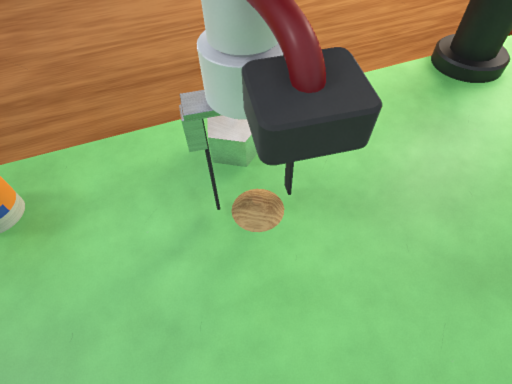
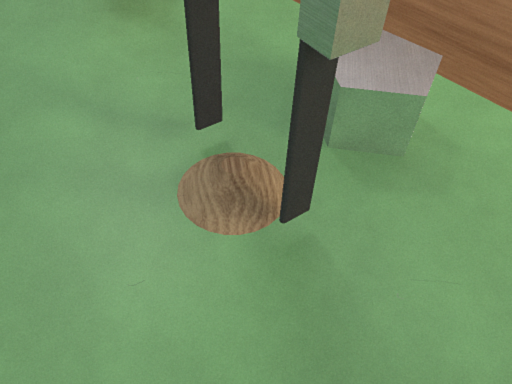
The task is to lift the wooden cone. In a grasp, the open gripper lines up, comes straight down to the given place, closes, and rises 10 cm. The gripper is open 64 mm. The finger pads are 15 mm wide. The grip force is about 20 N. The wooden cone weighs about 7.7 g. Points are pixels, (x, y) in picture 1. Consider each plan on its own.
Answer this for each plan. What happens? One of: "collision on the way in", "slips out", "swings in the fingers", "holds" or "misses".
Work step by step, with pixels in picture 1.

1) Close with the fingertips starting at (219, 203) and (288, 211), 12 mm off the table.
Way in: clear.
The fingers overlap it by 5 mm from their tips.
They meet a corner or a slope.
That's too steep for friction to hold.
Answer: slips out

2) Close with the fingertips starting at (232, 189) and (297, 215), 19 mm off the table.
Way in: clear.
Between the pads: nothing. They close 3 mm short of it.
Answer: misses
